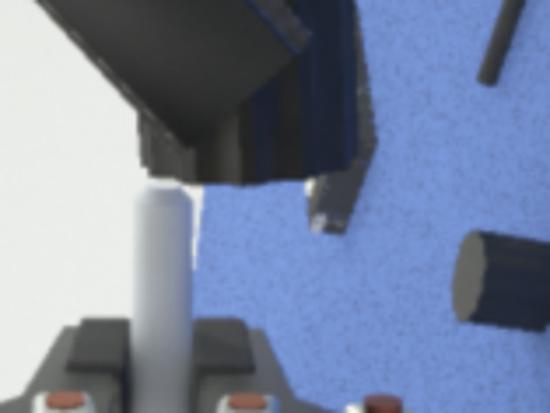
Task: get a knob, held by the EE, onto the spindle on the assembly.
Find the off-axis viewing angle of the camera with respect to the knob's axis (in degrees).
77
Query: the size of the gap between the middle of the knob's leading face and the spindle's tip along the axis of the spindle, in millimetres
8.2
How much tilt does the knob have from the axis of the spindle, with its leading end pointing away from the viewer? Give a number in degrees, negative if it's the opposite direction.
+4
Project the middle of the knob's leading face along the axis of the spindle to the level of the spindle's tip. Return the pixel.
(247, 234)
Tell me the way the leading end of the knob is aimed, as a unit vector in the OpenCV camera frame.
[0.06, 0.93, 0.37]
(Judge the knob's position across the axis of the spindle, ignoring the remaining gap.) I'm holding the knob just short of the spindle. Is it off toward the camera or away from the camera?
It's off toward the camera.
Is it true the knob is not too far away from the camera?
Yes
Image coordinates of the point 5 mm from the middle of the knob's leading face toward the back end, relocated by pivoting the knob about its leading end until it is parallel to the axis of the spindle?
(250, 113)
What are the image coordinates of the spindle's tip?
(162, 185)
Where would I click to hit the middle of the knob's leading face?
(249, 160)
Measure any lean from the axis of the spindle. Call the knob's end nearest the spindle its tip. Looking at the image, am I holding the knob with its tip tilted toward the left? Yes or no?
No
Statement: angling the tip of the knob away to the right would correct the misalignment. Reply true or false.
false
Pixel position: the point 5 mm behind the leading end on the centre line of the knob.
(247, 113)
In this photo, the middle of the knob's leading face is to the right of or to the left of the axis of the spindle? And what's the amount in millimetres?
10.3 mm right
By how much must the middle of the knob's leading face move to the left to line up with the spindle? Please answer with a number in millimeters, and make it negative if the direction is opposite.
+10.3
